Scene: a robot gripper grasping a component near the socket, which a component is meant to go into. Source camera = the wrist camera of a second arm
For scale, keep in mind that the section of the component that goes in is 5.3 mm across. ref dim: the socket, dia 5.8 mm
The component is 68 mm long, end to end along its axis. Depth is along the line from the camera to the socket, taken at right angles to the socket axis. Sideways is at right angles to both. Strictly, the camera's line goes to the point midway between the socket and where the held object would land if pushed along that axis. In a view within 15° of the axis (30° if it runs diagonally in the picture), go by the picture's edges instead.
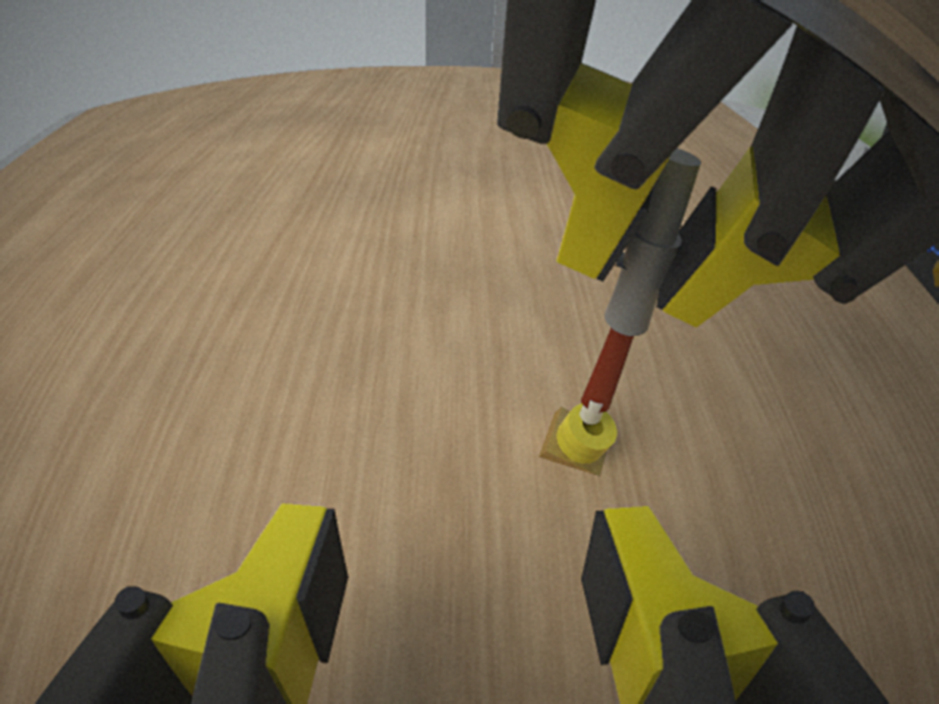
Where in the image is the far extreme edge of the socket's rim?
(598, 418)
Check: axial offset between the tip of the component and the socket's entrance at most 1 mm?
Yes
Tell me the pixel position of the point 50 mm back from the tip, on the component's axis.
(652, 244)
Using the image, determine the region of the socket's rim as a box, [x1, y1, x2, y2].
[582, 415, 603, 435]
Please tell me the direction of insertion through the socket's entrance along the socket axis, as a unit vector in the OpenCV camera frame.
[-0.24, 0.63, 0.74]
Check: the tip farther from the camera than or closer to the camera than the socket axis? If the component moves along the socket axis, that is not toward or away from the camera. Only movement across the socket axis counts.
Farther
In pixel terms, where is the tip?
(590, 416)
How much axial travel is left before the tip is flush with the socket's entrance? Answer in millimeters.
0.7 mm
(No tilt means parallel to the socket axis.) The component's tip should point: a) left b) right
a
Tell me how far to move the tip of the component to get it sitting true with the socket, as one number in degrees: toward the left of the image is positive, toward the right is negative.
11°
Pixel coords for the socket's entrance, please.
(593, 425)
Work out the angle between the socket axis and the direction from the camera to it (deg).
42°
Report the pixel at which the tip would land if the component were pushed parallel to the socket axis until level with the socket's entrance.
(589, 417)
